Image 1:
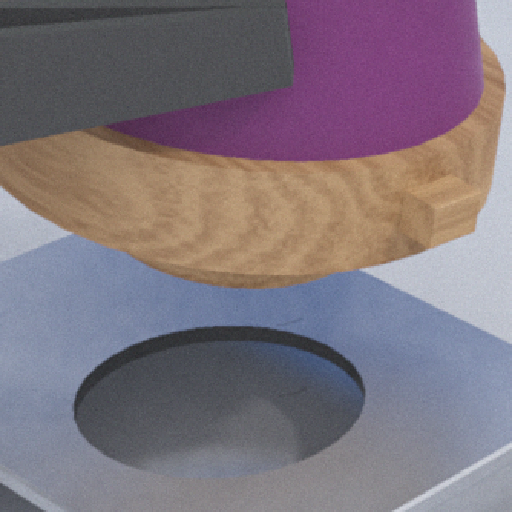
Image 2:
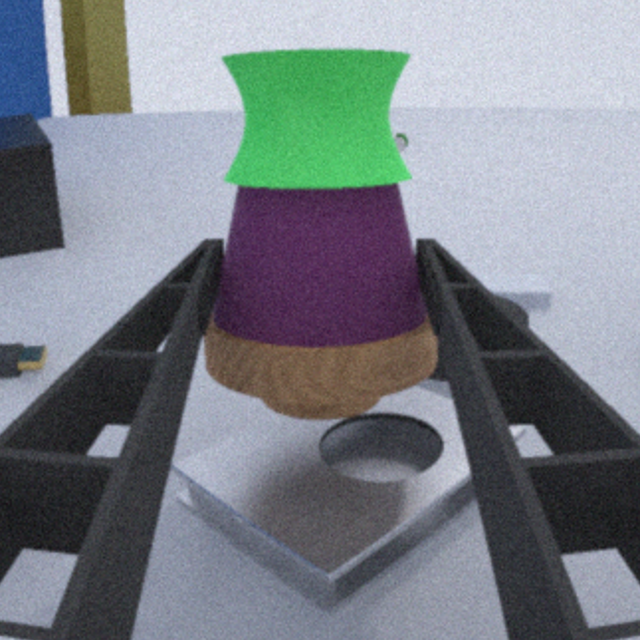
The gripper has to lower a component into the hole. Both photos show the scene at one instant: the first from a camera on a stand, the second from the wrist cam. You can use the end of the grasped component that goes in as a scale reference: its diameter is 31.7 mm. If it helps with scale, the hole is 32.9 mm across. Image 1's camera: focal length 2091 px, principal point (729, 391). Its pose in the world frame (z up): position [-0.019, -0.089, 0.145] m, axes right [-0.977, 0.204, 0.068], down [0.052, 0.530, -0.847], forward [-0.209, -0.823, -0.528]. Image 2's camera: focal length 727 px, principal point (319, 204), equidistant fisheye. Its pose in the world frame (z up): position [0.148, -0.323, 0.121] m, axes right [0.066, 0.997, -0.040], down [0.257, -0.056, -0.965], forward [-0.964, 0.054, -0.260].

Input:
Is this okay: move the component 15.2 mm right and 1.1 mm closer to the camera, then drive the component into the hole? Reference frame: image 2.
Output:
Not yet. Tilt the component's tail end 7.4° closer to the camera, pivoting on its lower end. Then make that move, and slide it straight in.
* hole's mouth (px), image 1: (221, 397)
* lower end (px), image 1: (235, 222)
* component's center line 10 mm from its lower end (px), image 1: (241, 146)
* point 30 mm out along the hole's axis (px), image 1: (204, 162)
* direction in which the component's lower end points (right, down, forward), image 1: [-0.20, 0.83, 0.52]
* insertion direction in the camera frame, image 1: [-0.07, 0.85, 0.53]
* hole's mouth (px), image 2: (381, 444)
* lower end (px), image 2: (321, 395)
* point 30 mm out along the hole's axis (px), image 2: (380, 343)
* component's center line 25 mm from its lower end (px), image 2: (319, 301)
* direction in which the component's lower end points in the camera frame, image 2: [0.01, 0.99, 0.13]
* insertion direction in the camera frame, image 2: [0.04, 0.96, 0.26]
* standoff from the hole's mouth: 14.8 mm
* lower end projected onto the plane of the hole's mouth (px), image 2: (323, 443)
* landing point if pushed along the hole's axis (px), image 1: (242, 330)

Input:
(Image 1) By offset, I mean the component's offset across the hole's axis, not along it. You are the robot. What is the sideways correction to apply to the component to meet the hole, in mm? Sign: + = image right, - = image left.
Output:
-2.9 mm

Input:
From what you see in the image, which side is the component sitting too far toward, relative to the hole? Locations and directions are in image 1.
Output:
The right
